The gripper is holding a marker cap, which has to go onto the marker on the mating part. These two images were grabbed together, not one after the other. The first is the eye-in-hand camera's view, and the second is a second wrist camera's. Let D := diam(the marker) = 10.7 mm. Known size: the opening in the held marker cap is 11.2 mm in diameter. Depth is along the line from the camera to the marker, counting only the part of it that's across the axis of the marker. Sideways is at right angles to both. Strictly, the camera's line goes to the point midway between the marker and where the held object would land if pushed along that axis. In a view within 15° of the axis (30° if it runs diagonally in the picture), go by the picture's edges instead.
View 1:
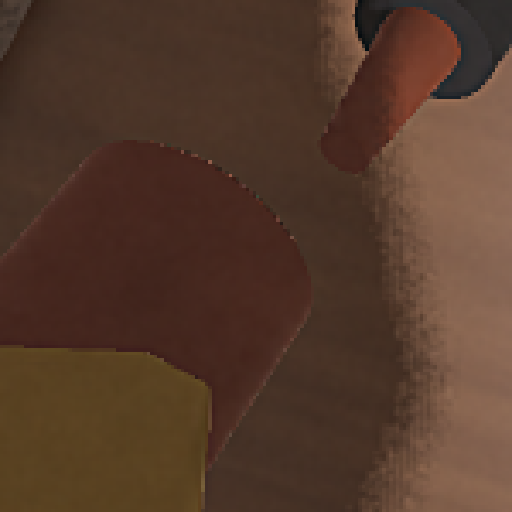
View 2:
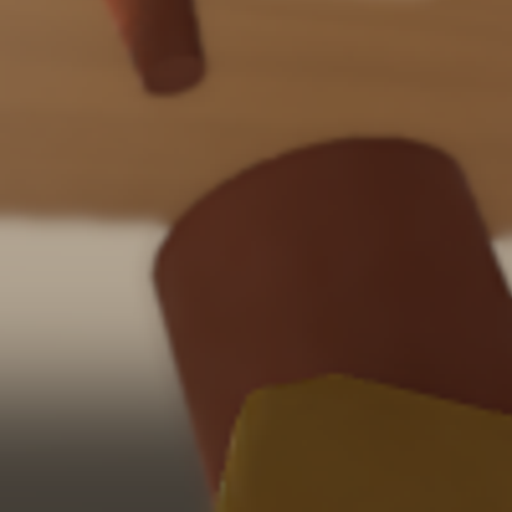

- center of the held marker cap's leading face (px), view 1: (195,240)
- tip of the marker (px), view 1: (343,152)
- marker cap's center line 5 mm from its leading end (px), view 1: (146,305)
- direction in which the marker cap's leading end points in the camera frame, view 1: [0.45, -0.58, 0.68]
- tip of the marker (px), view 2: (174,76)
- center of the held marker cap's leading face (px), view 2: (313,230)
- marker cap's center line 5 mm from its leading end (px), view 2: (343,320)
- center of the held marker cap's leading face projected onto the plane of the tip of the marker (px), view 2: (259,70)
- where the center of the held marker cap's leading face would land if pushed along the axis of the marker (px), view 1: (280,126)
